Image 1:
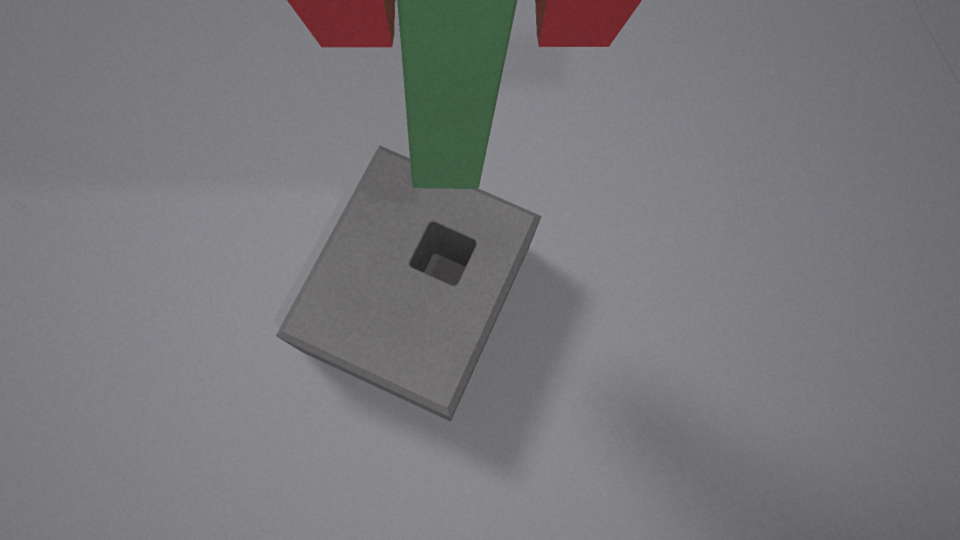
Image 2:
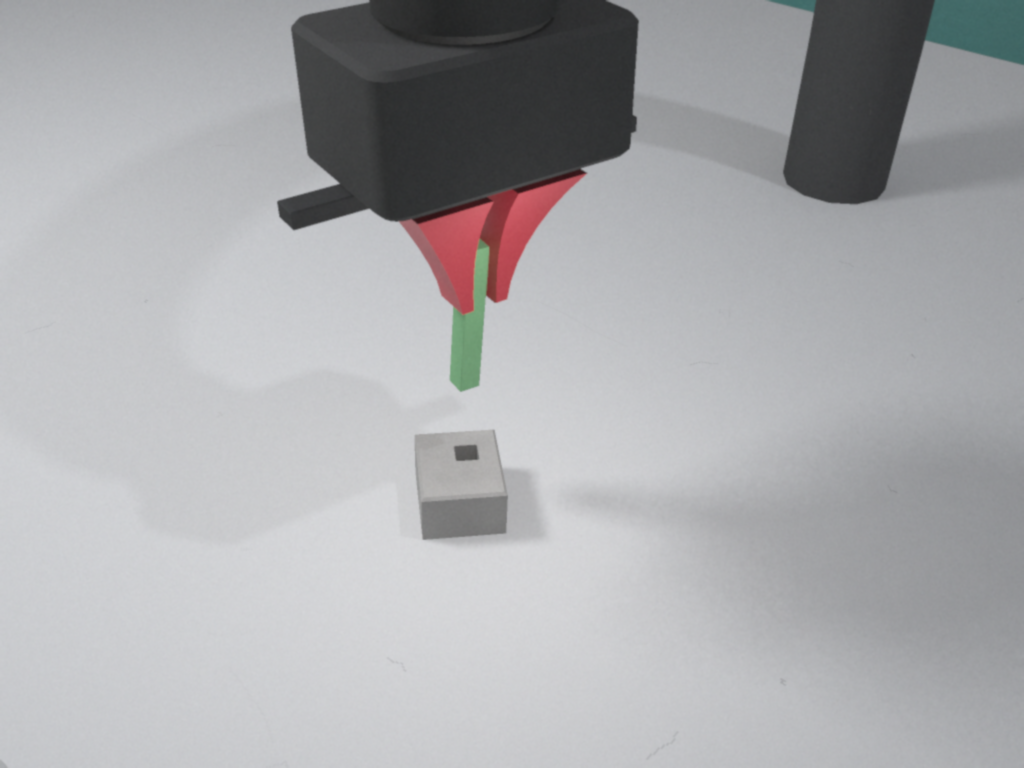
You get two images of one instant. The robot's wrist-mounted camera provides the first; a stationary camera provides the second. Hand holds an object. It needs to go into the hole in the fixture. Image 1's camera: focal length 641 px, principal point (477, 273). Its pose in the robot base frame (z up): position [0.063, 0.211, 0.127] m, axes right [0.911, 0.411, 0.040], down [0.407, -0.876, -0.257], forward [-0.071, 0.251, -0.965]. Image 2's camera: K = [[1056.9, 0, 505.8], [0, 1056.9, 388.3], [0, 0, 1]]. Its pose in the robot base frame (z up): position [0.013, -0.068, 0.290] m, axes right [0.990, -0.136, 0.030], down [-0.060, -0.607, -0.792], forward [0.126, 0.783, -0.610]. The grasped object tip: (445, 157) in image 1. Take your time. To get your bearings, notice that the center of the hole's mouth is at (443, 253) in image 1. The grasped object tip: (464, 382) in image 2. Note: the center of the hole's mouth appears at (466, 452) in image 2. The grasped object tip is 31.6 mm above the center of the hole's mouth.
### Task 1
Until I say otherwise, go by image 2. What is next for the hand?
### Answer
Swing the object's top 2° to the left, pivoting on its tip. Twist it 25° clockwise, as seen from its top. Move the object 1.1 mm to the right and 3.0 mm toward the viewer. Then slide it straight in.
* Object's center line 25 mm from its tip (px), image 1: (452, 42)
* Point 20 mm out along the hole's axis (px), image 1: (441, 212)
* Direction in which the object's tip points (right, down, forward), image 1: [-0.07, 0.23, 0.97]
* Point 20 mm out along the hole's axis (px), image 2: (467, 412)
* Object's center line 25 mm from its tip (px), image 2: (467, 327)
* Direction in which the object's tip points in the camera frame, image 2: [-0.07, 0.78, 0.62]
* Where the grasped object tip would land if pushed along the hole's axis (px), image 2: (463, 447)
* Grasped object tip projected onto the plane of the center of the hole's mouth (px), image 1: (447, 235)
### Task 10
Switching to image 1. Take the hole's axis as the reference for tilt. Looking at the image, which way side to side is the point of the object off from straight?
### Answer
Left
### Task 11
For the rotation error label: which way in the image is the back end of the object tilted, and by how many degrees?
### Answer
Right, 2°
